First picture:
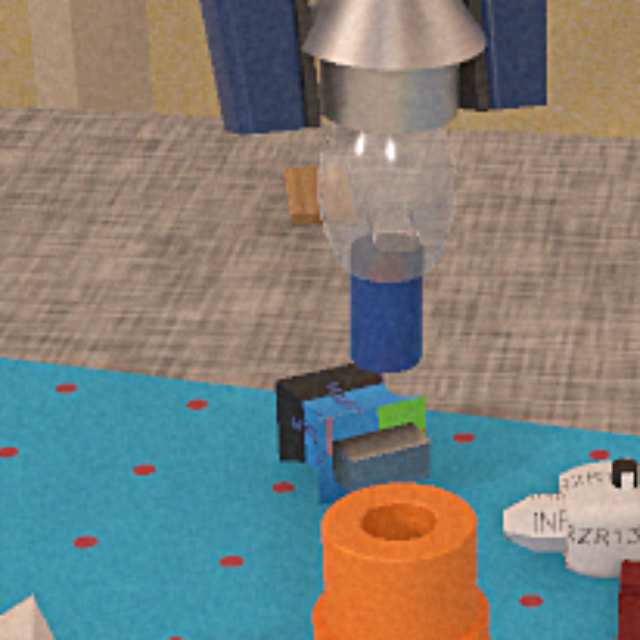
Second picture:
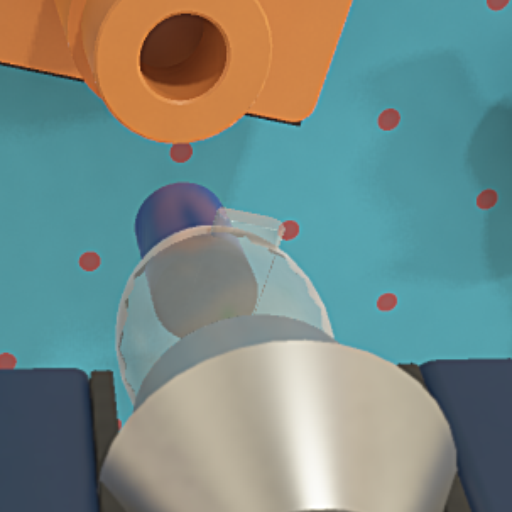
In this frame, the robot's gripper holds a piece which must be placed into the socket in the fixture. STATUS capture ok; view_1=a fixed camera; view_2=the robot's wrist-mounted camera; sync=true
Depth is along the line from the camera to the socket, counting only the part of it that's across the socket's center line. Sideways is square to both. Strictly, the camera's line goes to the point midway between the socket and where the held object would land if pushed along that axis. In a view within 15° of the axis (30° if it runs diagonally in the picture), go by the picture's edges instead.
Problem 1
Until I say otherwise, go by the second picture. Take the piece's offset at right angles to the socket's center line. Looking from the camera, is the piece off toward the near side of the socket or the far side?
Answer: Far side
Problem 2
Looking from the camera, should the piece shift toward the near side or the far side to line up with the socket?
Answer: Near side
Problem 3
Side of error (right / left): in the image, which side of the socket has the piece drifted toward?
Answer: Left
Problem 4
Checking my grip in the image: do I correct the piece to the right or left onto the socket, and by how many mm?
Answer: Right, 10 mm
